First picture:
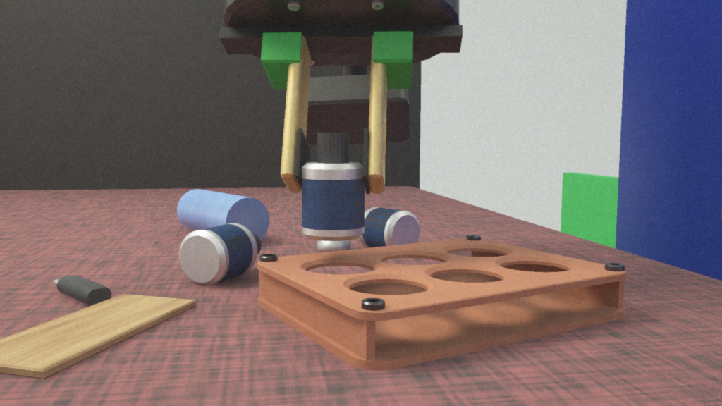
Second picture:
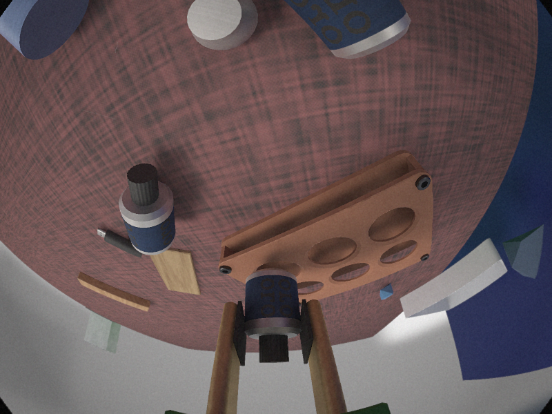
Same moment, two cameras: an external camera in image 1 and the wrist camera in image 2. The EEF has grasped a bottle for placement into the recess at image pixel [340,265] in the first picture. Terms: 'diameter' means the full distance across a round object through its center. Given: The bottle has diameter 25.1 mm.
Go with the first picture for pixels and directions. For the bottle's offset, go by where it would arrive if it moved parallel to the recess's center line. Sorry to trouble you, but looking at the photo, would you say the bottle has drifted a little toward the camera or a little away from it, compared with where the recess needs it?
away

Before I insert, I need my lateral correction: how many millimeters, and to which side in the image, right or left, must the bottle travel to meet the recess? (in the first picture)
3 mm, right

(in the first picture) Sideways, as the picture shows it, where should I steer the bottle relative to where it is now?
Further right
